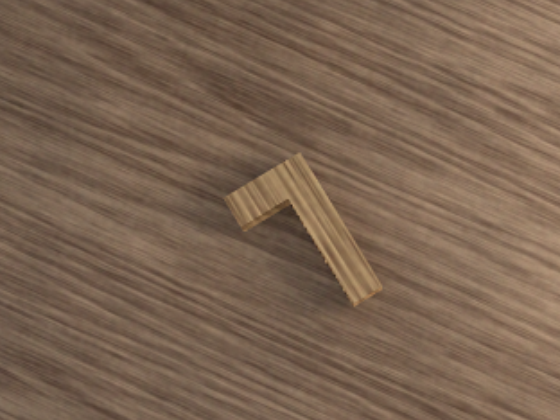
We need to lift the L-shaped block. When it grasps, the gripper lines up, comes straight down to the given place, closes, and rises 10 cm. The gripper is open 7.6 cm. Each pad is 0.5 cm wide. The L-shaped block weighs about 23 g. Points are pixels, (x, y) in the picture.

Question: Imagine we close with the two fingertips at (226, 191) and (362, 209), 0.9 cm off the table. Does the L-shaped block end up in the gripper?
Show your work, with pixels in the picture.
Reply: Way in: clear.
The fingers overlap it by 0.9 cm from their tips.
They meet a corner or a slope.
That's too steep for friction to hold.
Answer: No
